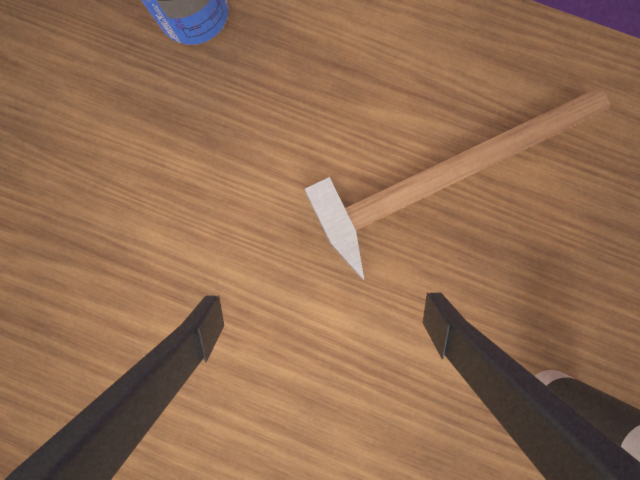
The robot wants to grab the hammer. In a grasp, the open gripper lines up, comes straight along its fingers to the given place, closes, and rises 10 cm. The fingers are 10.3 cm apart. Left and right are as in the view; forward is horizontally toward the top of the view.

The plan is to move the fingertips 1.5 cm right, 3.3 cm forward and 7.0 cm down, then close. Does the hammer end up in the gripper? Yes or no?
No

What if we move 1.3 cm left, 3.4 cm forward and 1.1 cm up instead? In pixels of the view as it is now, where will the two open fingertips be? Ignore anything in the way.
(189, 243) and (403, 239)

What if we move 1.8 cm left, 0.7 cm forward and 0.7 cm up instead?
(181, 298) and (393, 295)

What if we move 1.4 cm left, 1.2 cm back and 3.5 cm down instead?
(219, 320) and (382, 318)

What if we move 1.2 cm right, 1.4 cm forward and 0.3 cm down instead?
(248, 282) and (445, 279)

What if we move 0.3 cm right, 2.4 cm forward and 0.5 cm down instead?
(232, 263) and (426, 260)

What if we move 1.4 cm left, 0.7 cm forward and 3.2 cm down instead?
(218, 289) and (383, 287)

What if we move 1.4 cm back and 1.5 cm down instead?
(230, 331) and (415, 329)

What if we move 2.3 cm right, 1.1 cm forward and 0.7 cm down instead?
(270, 288) and (462, 285)
